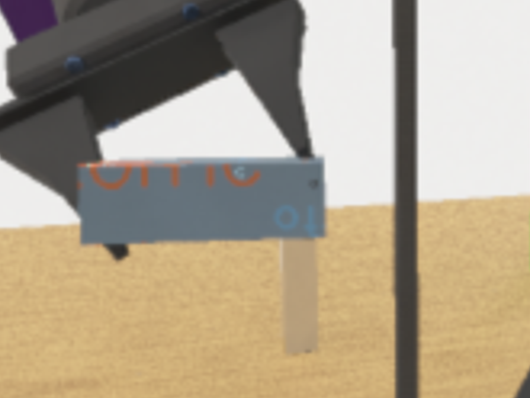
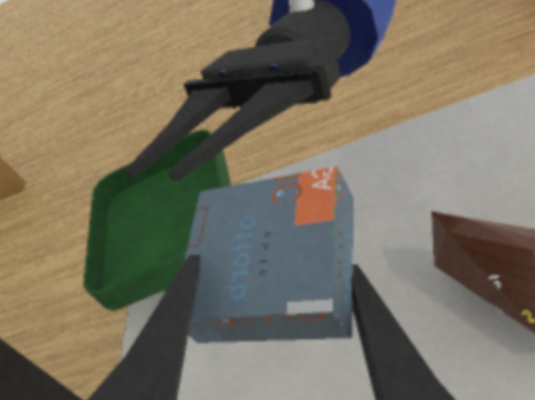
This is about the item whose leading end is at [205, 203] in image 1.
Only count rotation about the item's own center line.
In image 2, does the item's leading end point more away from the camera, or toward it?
Away
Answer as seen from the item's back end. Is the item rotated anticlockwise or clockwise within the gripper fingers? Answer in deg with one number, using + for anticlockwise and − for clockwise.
+27
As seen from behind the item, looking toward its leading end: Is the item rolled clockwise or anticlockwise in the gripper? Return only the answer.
Anticlockwise
